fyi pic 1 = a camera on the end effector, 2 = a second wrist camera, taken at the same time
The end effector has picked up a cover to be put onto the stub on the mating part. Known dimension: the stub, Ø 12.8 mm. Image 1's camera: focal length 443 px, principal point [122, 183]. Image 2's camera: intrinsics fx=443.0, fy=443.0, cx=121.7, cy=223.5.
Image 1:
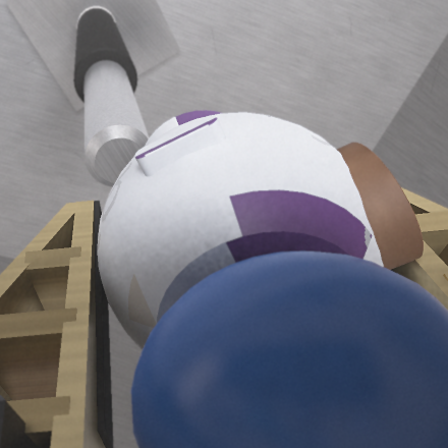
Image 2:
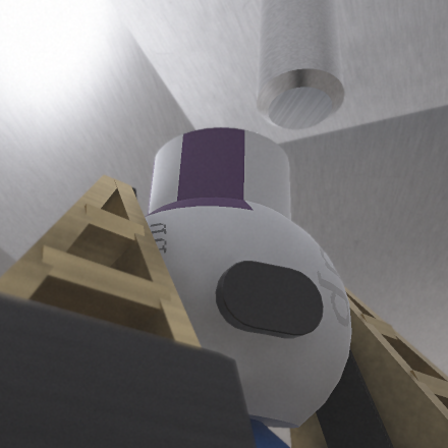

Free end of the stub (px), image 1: [120, 161]
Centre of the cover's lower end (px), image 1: [198, 167]
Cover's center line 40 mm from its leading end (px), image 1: [299, 411]
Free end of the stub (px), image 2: [299, 109]
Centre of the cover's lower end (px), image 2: [219, 167]
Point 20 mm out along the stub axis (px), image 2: [302, 221]
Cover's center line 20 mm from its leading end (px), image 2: [212, 310]
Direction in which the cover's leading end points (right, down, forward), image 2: [0.13, -0.89, 0.43]
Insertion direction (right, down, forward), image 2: [0.17, -0.87, 0.47]
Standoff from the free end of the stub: 15 mm
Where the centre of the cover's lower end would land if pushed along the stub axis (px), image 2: [225, 89]
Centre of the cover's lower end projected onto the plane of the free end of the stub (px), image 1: [179, 131]
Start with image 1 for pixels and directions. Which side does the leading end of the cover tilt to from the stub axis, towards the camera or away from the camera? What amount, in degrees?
Away, 2 degrees
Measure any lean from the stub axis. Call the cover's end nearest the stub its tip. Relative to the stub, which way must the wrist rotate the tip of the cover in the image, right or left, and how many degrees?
Left, 3 degrees
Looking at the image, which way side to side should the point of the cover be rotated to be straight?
Left
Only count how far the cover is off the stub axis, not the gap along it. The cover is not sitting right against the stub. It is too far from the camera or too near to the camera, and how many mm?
Too near to the camera, by 2 mm.
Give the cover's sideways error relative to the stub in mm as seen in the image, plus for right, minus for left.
+12 mm
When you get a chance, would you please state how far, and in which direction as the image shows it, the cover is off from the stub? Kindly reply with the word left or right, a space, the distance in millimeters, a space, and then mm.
right 12 mm
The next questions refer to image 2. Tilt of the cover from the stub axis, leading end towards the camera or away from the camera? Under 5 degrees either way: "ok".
ok
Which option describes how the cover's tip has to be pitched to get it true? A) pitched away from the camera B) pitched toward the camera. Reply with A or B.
A
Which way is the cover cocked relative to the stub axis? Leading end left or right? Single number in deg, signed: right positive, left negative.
-1
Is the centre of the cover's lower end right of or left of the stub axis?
Left
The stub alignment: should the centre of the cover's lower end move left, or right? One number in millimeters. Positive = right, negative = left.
11
